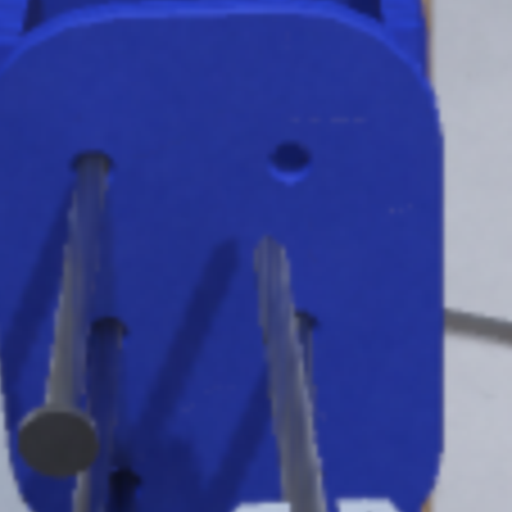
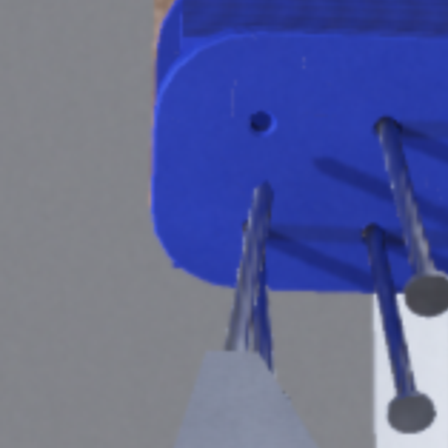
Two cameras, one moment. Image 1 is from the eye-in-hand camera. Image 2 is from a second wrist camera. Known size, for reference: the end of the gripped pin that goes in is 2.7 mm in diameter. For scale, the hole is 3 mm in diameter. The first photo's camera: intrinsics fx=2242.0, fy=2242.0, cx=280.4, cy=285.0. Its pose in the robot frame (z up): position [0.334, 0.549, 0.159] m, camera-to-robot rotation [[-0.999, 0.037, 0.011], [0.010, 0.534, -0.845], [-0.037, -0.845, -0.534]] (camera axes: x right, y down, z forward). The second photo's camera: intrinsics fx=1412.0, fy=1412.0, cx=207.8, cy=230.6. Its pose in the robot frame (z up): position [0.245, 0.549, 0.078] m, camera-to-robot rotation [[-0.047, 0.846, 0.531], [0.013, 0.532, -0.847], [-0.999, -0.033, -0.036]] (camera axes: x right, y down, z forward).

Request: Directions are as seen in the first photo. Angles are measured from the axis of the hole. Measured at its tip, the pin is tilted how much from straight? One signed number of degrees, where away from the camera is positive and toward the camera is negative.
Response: +7.6°

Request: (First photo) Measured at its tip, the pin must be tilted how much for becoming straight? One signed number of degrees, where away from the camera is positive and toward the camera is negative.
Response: -7.6°

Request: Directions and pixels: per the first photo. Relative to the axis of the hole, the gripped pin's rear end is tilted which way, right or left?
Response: right

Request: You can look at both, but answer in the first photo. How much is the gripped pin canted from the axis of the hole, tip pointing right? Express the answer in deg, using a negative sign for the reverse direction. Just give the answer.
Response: -3.1

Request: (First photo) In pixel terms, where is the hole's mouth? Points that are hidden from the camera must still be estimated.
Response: (290, 162)

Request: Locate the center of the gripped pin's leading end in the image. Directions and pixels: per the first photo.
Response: (266, 235)

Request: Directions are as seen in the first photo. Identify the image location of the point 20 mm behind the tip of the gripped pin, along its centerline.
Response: (281, 342)

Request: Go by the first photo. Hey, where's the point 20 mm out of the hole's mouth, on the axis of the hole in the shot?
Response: (293, 285)

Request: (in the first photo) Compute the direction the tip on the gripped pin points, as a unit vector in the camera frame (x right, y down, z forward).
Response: [-0.06, -0.42, 0.91]

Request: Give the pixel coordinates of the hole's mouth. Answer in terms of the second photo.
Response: (261, 123)

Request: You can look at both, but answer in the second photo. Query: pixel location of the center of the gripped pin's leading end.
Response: (266, 181)

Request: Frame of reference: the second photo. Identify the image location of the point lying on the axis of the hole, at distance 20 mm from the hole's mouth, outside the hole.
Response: (268, 199)

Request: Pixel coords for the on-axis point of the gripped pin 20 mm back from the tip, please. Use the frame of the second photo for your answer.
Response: (252, 256)

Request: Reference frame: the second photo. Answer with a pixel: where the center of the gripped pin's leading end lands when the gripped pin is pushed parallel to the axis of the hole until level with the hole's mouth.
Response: (262, 137)

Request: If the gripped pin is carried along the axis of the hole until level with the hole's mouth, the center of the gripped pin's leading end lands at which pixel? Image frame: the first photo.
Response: (265, 165)
